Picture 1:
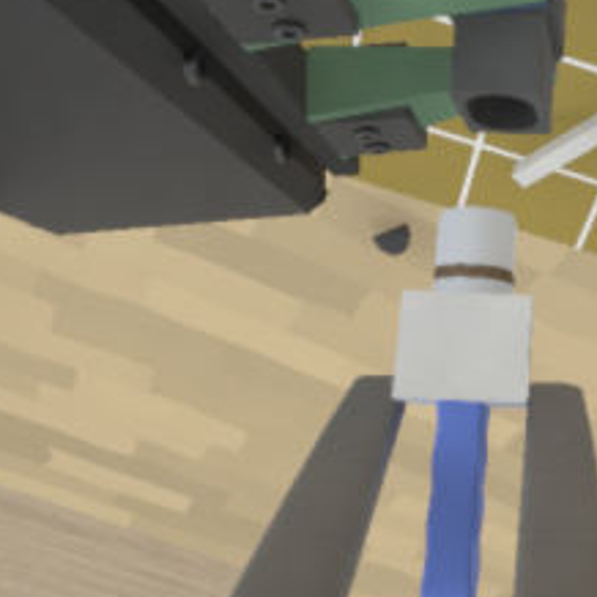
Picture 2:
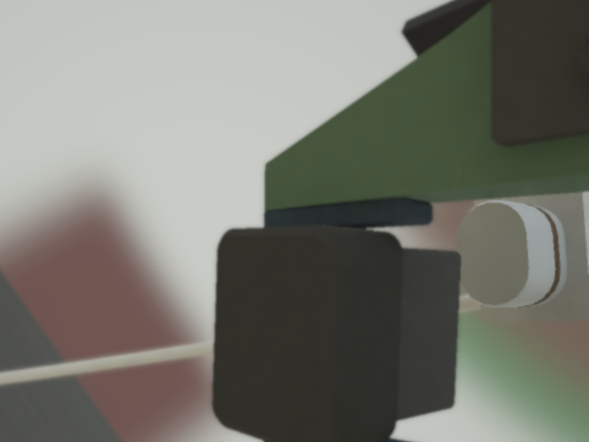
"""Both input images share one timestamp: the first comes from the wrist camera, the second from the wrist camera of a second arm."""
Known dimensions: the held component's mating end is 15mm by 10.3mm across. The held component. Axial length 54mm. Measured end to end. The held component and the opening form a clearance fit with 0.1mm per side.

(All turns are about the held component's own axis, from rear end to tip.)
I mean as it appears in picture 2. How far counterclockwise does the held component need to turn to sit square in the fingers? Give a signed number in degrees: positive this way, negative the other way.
0
